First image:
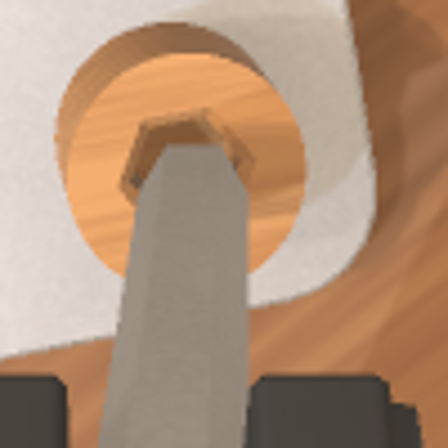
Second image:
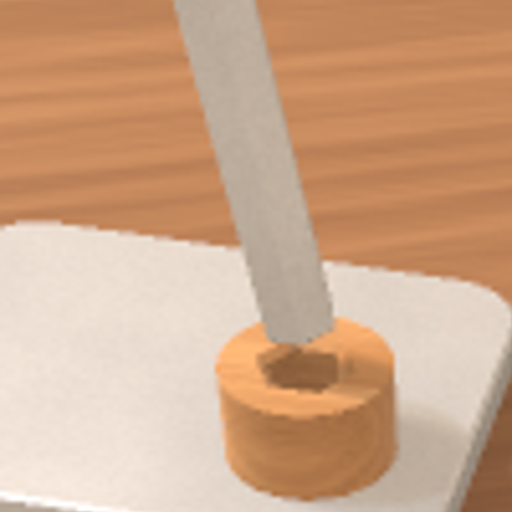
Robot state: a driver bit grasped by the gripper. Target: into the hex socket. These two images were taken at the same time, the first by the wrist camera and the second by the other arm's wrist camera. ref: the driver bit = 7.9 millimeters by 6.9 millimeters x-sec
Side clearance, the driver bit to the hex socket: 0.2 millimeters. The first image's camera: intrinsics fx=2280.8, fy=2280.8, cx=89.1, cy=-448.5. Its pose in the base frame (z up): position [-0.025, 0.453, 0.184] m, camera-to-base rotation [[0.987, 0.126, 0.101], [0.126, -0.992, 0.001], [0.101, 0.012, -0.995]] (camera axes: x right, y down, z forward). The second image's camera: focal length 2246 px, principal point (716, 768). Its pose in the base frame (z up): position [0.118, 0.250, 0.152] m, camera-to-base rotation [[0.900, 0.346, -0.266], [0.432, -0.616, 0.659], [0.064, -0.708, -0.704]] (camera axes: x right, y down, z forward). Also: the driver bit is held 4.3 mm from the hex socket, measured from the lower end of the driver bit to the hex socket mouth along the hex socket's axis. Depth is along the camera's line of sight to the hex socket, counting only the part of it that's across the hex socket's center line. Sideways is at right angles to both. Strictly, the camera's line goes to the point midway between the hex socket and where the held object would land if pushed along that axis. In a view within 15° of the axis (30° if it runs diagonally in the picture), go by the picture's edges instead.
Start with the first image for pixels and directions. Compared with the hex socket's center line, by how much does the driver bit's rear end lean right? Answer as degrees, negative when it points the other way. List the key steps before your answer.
Leading end at (193, 191)
30 mm back along its center line: (180, 346)
If it were straight, that would be at (267, 338)
The difference has a component of 81.7 px left
At about 16.97 px/mm, that's 81.7 / 16.97 = 4.8 mm
Its rear end leans asin(4.8 / 30) = 9° that way, so its leading end points right
Final answer: -9

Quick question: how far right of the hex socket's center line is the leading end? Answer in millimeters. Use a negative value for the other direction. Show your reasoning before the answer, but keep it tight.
Leading end at (193, 191), hex socket at (187, 173)
Gap along the axis ≈ 4.3 mm
Pushed straight in, it lands at (185, 174)
Its miss has a component of 1.9 px left
Scale that way ≈ 13.52 px/mm
Offset = 1.9 / 13.52 = 0.1 mm
Final answer: -0.1

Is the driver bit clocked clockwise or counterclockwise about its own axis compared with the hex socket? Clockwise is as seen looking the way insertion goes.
Clockwise
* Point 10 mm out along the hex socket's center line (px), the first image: (207, 214)
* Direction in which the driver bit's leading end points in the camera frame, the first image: [0.07, -0.03, 1.00]
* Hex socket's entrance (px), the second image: (305, 364)
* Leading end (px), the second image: (301, 328)
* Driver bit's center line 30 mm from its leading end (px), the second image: (226, 45)
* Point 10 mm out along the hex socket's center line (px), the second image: (299, 279)
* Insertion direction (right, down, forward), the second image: [-0.06, 0.71, 0.70]
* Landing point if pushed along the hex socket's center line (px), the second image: (304, 363)

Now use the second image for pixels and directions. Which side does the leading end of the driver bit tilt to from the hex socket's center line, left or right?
Right

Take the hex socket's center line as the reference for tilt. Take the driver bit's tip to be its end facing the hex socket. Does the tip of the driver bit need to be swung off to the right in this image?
No.

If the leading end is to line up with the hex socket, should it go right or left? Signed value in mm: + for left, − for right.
-0.1
